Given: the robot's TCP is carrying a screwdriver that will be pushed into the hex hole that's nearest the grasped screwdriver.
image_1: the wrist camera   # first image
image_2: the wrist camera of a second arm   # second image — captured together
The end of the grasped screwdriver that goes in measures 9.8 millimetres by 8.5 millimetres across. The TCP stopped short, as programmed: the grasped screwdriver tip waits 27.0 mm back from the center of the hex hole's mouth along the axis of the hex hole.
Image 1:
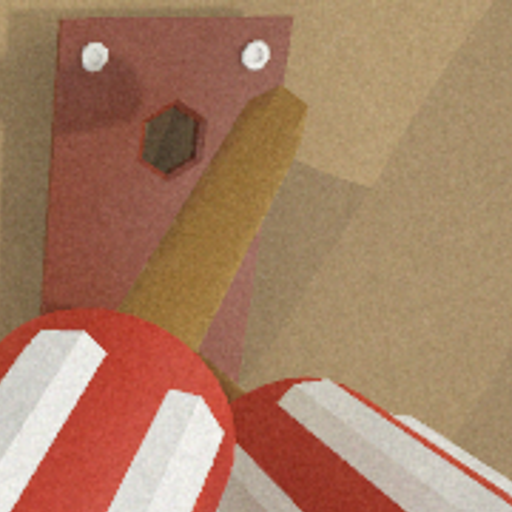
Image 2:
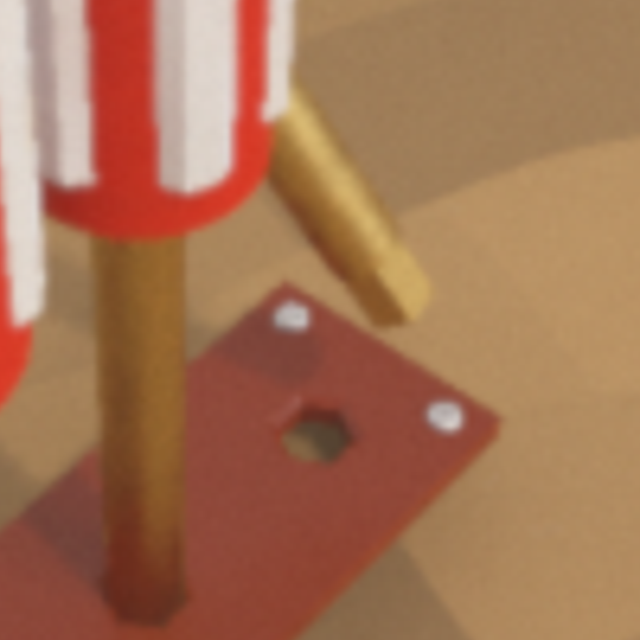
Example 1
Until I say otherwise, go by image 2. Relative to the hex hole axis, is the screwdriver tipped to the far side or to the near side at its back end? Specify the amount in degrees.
1° to the far side
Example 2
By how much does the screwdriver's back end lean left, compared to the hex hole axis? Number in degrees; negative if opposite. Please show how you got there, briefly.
Tip at (400, 303)
20 mm back along its center line: (325, 192)
If it were straight, that would be at (415, 185)
The difference has a component of 88.5 px left
At about 8.74 px/mm, that's 88.5 / 8.74 = 10.1 mm
Its back end leans asin(10.1 / 20) = 30° that way, so its tip points right
Answer: 30
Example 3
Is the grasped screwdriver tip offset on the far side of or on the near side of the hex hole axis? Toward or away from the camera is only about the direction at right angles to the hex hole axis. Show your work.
Image 2: tip at (400, 303), hex hole at (315, 429)
Image 1: tip at (275, 119), hex hole at (172, 141)
Let g be the gap along the axis, d the offset away from image 2's camera, and s the offset to the right in image 2
s ≈ 9.0 mm
In image 2 it looks 16.0 mm out along the axis: 0.63 g + 0.78 d - 0.02 s = 16.0
In image 1 it looks 13.3 mm out along the axis: 0.25 g - 0.71 d + 0.66 s = 13.3
Solving: g = 26.8 mm, d = -0.9 mm
Answer: Near side
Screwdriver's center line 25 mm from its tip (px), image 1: (238, 186)
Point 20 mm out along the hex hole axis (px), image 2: (324, 328)
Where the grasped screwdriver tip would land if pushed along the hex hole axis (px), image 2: (384, 441)
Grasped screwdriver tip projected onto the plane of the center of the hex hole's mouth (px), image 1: (223, 112)
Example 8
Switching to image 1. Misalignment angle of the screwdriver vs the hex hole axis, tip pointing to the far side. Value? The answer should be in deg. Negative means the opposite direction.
23
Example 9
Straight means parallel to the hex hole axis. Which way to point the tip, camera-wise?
Toward the camera.
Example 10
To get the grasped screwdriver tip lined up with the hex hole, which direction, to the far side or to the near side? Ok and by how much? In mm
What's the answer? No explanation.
7.2 mm to the near side
